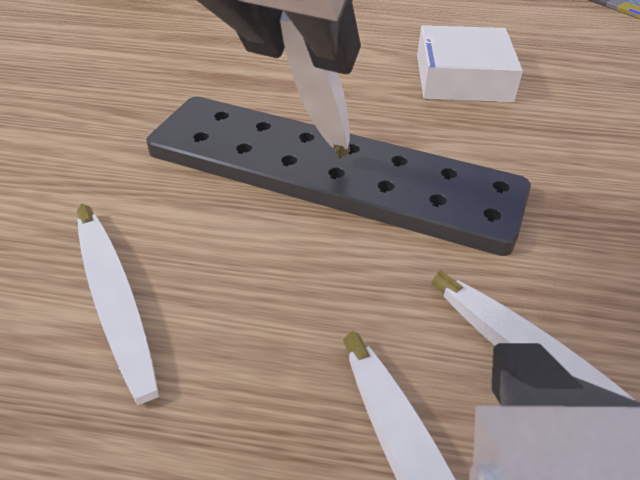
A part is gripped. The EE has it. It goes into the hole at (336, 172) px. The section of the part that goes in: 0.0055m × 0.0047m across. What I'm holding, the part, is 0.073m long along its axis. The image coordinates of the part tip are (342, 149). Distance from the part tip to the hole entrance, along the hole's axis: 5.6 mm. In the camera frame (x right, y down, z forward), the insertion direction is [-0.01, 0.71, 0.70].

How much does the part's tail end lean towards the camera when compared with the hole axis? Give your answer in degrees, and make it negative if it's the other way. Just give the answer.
32

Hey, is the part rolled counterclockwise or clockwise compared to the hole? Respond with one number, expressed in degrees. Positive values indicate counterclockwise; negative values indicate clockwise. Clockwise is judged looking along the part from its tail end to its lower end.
7

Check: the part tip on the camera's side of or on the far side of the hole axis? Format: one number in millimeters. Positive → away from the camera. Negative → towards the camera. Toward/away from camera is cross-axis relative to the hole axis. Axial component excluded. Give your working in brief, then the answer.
Lower end at (342, 149), hole at (336, 172)
Gap along the axis ≈ 5.6 mm
Pushed straight in, it lands at (342, 163)
Its miss has a component of 9.1 px away from the camera
Scale that way ≈ 1.84 px/mm
Offset = 9.1 / 1.84 = 4.9 mm
Final answer: 4.9

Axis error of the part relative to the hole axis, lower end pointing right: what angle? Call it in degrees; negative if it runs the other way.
9

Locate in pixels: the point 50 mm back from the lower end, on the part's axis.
(313, 71)

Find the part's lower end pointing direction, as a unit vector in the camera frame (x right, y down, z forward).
[0.18, 0.24, 0.95]

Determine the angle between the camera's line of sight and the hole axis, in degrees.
52°

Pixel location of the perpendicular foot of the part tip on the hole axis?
(337, 158)
